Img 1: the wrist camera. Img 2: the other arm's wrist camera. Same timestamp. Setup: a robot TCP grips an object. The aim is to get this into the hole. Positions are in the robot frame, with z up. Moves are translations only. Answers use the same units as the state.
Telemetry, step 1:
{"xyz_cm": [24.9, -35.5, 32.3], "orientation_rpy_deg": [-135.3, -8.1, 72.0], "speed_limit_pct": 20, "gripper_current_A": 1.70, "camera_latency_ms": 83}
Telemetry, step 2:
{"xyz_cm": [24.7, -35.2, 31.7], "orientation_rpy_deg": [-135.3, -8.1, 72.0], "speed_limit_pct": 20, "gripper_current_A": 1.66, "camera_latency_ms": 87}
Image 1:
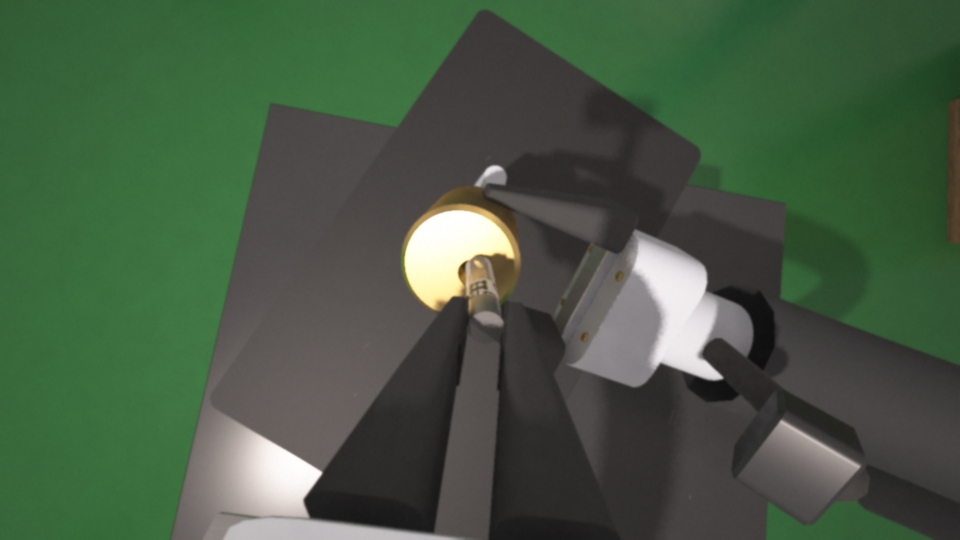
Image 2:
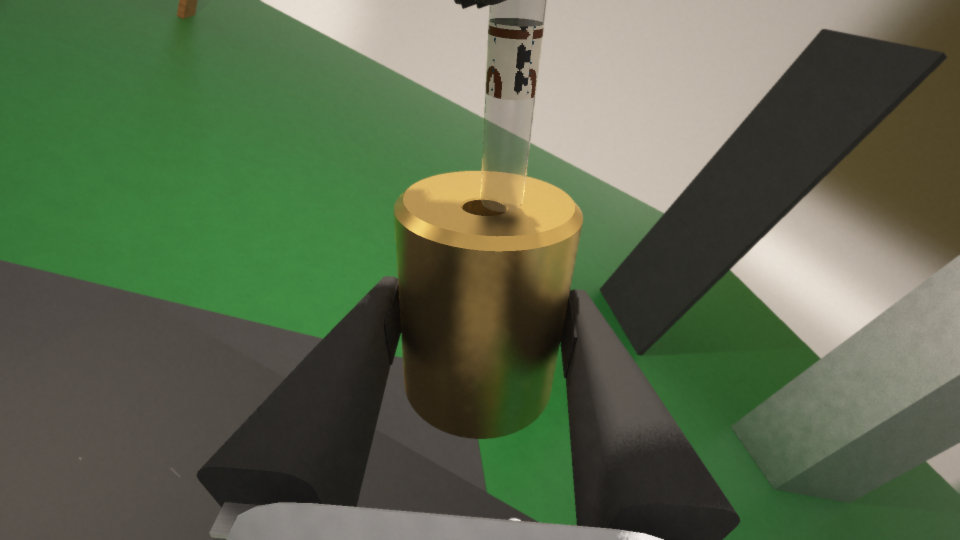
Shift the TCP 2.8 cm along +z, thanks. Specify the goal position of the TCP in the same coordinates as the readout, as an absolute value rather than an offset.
[24.7, -35.2, 34.5]
